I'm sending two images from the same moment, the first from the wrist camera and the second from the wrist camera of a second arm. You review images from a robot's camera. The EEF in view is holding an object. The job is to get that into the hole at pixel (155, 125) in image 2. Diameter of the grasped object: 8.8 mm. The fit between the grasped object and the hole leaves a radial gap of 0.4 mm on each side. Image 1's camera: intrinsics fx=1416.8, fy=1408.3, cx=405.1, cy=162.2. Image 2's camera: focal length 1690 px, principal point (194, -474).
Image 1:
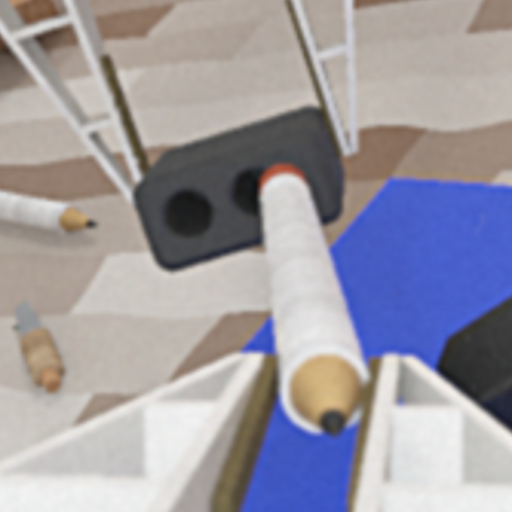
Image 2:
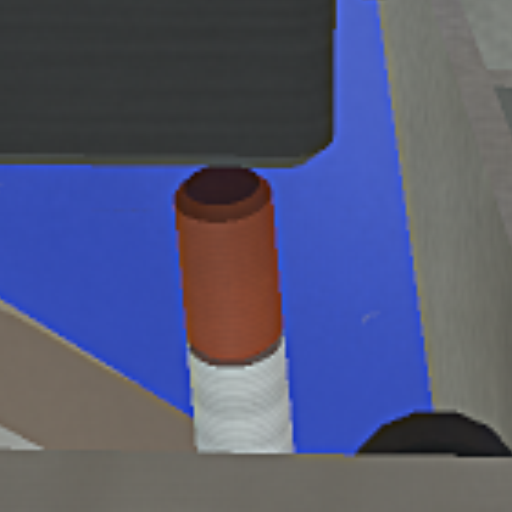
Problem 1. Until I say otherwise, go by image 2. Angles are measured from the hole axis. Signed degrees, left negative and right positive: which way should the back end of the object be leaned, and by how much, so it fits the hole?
-5°

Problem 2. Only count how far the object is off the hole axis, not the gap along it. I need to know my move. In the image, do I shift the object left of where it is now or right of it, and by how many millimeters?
Left of it, 5.8 mm
